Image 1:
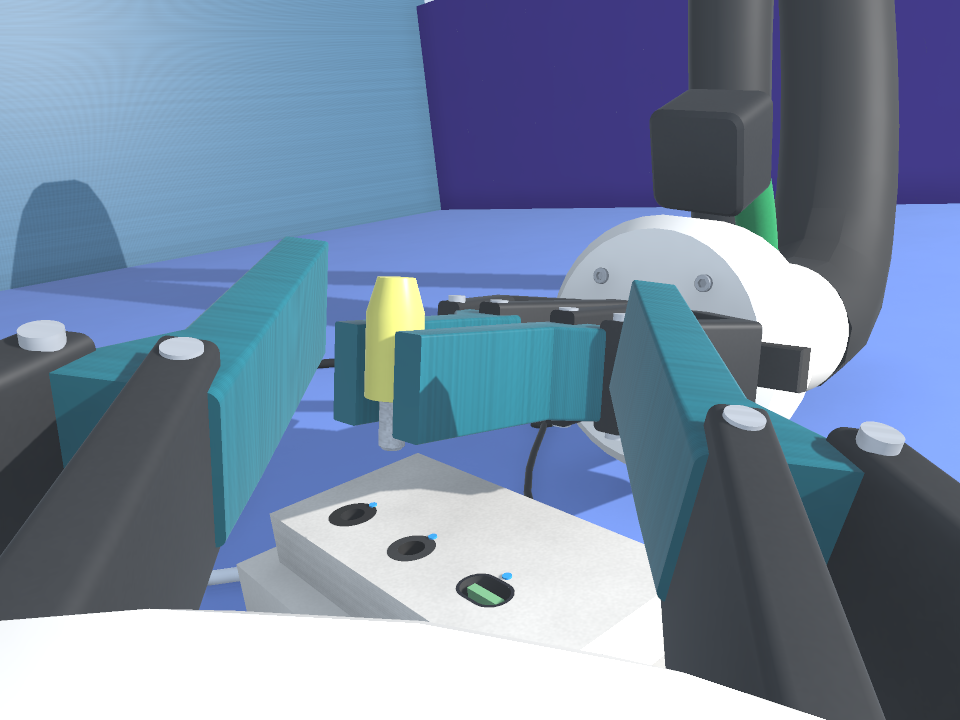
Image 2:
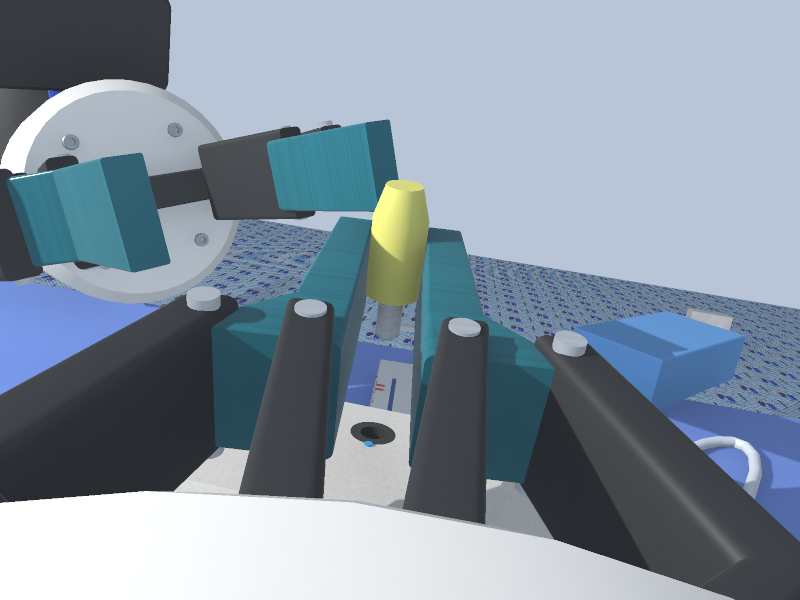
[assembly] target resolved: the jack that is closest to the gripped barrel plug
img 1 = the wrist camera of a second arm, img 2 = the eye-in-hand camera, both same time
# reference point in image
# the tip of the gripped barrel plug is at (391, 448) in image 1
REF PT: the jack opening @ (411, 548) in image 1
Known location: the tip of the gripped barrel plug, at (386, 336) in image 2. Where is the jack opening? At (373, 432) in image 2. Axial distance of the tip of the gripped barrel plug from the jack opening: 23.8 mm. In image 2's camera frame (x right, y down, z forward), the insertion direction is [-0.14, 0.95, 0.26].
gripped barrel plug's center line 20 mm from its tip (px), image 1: (394, 352)
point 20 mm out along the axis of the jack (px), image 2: (384, 354)
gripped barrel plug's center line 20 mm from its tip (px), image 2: (396, 255)
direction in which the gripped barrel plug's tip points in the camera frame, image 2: [-0.11, 0.89, 0.45]
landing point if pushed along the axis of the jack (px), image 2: (372, 430)
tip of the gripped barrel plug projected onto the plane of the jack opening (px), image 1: (407, 550)
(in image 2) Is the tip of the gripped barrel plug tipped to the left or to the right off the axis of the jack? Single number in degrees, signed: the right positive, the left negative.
1
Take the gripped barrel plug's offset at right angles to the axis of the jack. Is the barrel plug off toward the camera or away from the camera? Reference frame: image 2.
away from the camera
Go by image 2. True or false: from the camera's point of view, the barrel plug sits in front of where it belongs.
False
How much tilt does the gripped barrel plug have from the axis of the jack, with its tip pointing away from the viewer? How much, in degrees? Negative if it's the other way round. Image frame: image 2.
12
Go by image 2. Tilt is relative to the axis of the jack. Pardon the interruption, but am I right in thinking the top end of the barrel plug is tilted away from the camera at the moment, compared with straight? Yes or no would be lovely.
No
